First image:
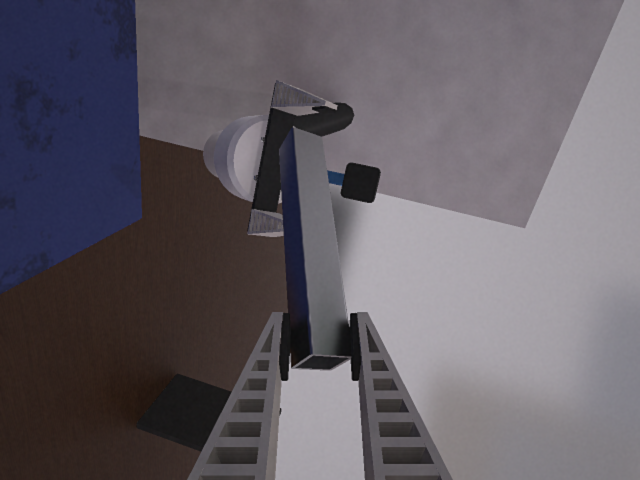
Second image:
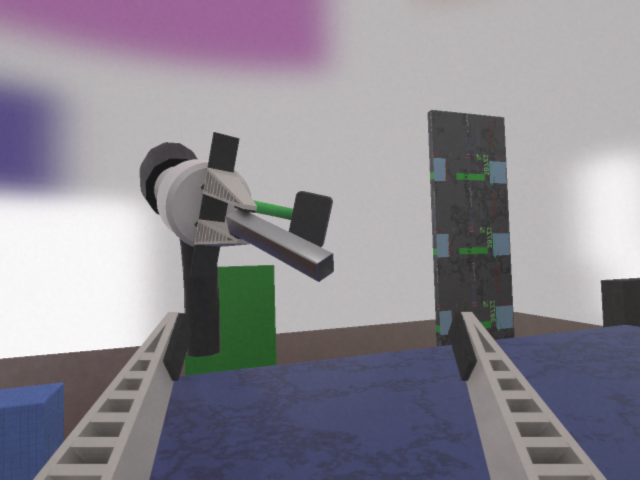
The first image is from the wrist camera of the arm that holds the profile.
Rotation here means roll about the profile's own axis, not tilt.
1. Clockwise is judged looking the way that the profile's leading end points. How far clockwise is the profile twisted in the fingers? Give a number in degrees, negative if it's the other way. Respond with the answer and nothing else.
28
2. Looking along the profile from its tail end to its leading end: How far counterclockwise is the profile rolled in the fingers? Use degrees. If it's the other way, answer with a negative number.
-28
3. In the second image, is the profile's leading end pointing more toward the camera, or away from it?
Toward
